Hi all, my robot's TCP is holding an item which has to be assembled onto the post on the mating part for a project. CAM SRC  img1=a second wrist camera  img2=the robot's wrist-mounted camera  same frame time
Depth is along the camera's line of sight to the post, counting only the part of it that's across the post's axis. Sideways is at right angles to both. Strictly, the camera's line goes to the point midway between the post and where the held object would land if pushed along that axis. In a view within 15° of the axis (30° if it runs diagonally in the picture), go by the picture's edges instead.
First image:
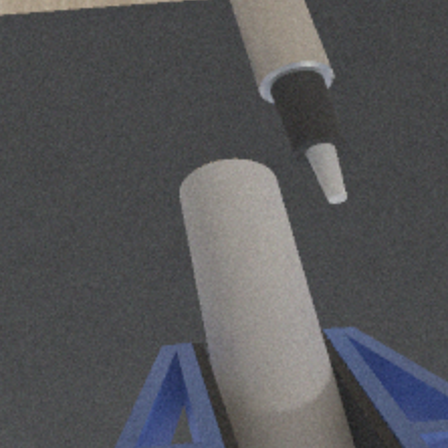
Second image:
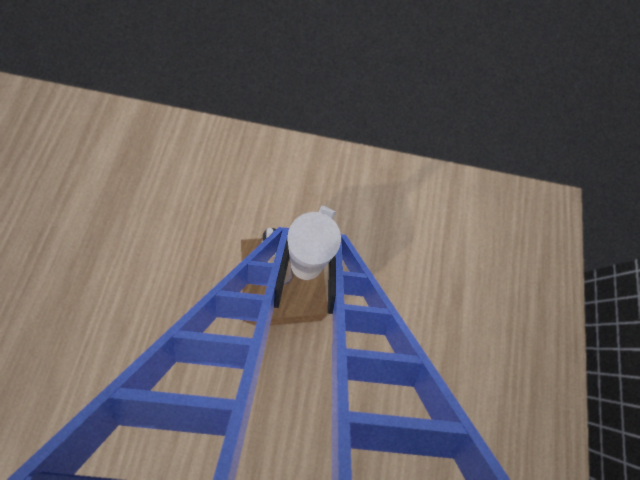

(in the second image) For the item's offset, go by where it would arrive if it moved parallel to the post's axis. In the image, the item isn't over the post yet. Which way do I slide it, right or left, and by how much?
Left, 12.8 mm

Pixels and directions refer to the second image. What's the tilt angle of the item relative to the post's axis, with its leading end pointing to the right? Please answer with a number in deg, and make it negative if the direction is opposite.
0

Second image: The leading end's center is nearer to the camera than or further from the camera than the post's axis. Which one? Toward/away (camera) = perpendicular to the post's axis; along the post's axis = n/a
Nearer

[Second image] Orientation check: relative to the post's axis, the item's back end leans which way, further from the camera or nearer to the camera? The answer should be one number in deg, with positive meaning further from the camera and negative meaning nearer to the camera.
-6

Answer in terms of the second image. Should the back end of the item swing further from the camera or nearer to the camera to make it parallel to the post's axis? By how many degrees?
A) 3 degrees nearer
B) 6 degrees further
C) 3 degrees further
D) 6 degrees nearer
B

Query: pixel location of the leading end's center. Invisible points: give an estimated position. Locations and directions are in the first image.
(227,187)

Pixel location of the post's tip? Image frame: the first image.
(337,199)

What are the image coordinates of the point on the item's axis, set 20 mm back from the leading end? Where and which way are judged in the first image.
(261,331)

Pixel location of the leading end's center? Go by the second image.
(306,263)

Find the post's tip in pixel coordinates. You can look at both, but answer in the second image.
(269,230)

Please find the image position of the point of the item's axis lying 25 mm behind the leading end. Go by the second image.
(309,255)

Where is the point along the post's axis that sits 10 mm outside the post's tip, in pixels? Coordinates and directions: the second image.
(267,222)

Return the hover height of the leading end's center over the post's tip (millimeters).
2.9

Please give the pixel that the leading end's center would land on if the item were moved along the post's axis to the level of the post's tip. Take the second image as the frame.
(306,265)

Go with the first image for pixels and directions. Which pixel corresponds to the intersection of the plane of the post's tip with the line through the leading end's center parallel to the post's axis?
(222,168)

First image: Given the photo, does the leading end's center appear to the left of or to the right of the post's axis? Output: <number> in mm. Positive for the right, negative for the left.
-13.9
